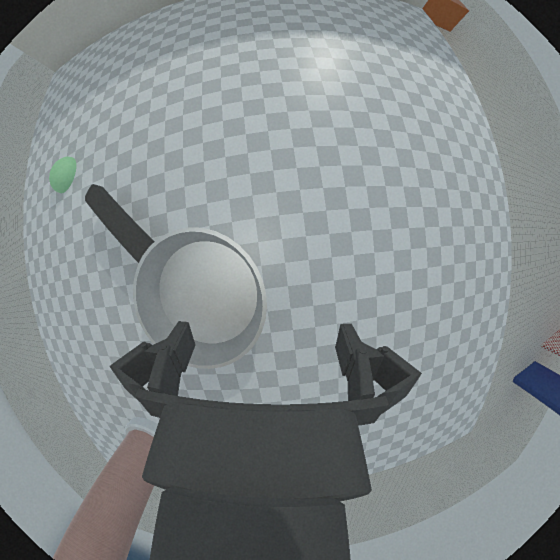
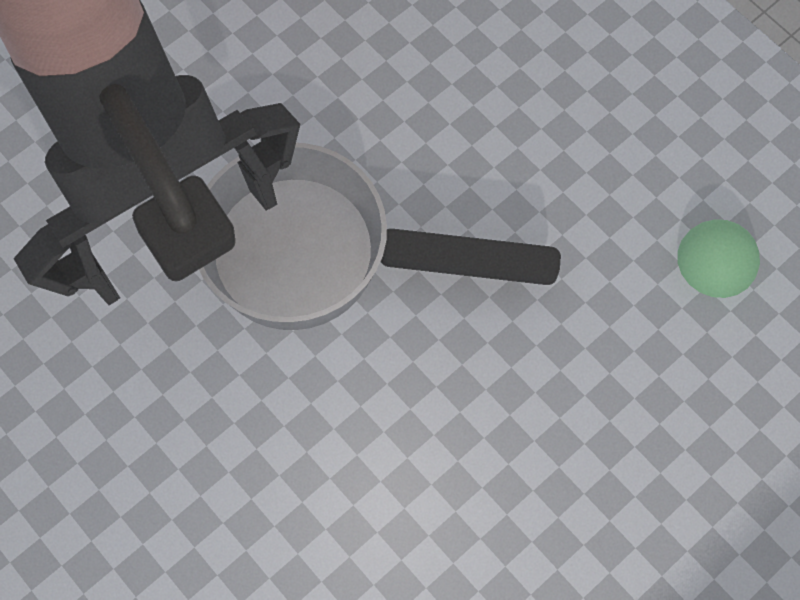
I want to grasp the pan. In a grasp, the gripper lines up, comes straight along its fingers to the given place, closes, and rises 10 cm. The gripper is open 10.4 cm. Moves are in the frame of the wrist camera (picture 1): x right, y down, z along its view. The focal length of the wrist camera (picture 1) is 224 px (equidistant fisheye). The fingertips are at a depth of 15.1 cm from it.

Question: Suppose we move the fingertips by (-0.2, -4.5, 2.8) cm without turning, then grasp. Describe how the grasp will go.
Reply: It swings in the fingers, since they grip too far from its center of mass.

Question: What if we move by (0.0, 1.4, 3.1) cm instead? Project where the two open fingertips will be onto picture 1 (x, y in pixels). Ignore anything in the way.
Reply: (206, 341) and (327, 343)

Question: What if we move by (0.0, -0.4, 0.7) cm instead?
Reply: (195, 325) and (335, 327)

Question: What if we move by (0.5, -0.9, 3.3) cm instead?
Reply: (211, 315) and (334, 316)

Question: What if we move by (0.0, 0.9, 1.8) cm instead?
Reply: (201, 339) and (331, 341)

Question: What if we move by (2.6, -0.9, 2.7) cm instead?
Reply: (233, 316) and (359, 315)

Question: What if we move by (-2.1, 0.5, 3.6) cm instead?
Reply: (186, 328) and (303, 332)
